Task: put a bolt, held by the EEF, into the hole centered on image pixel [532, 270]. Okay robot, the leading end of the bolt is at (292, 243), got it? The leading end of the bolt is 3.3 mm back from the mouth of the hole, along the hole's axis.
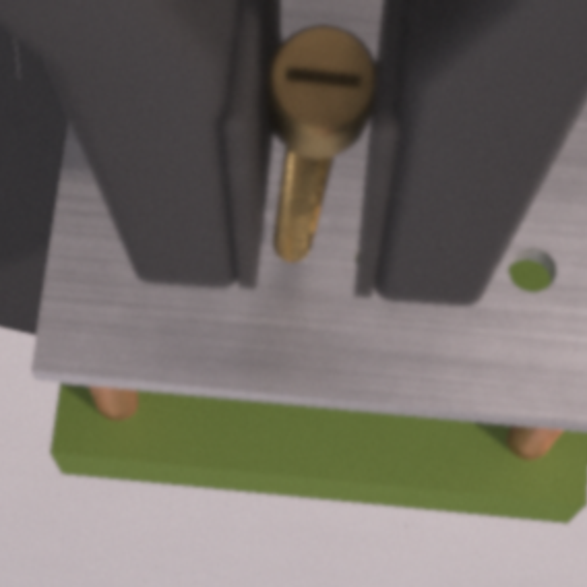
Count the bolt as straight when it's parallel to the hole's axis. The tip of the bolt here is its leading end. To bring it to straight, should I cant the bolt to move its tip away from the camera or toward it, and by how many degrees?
Tip toward the camera, 9.7°

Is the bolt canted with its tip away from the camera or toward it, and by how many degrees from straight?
Tip away from the camera, 9.7°

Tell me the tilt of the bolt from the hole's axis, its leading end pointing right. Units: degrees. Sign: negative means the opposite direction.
-4.6

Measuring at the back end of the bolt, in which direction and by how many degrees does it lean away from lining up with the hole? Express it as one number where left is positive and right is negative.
-4.6°

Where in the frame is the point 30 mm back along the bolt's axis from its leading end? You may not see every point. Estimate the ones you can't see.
(320, 96)
